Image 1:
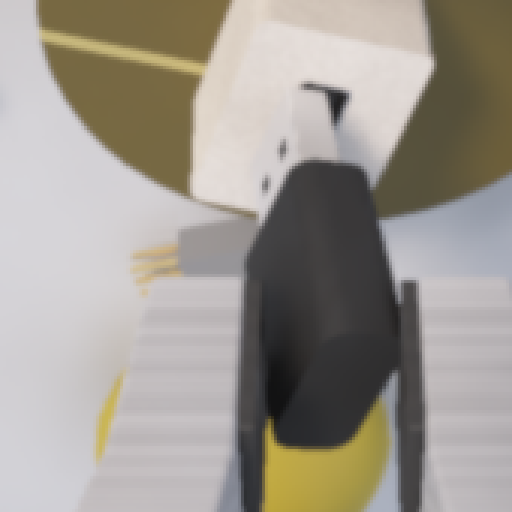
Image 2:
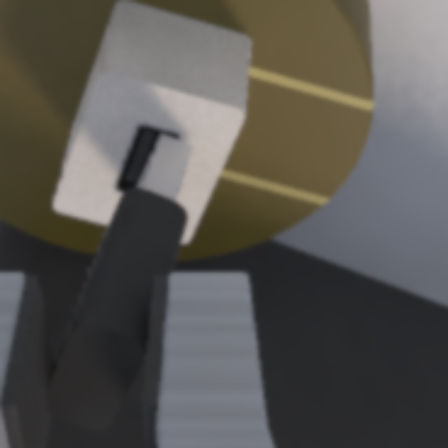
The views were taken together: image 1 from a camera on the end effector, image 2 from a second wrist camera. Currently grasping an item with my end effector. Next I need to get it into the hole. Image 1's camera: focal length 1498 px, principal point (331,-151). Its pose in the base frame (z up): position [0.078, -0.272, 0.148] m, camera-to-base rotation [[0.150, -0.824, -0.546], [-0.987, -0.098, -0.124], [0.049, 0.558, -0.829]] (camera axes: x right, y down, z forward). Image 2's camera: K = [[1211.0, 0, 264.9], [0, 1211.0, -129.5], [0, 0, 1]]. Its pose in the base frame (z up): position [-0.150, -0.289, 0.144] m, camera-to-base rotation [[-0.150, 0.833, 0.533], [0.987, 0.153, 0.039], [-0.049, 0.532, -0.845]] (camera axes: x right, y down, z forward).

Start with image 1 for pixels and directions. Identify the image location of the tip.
(287,128)

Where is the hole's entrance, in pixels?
(308,130)

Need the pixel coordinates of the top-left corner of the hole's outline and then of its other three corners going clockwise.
(304,82), (351,92), (313,176), (267,166)

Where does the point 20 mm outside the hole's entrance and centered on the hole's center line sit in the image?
(316,280)

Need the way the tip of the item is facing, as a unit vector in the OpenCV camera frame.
[-0.16, -0.59, 0.79]

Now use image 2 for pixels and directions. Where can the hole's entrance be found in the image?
(146,162)

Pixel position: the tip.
(163,170)

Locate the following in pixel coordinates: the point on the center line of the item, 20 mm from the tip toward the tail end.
(122,291)

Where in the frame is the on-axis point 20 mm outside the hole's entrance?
(123,290)

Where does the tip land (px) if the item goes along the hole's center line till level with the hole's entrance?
(163,167)

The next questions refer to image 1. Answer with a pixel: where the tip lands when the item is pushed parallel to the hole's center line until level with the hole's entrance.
(287,125)

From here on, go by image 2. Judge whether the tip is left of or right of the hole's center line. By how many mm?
2 mm right

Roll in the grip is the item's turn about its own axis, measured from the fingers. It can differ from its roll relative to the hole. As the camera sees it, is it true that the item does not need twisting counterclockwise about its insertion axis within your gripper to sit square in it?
No

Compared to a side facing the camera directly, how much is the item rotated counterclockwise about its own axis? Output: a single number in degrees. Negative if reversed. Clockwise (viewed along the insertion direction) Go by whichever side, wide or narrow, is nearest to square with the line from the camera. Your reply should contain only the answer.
-4

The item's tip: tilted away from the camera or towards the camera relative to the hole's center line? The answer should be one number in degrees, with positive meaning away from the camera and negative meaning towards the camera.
1

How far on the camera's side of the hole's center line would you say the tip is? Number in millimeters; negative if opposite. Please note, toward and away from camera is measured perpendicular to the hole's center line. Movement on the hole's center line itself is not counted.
0

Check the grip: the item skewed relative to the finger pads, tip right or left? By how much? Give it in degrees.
9° right
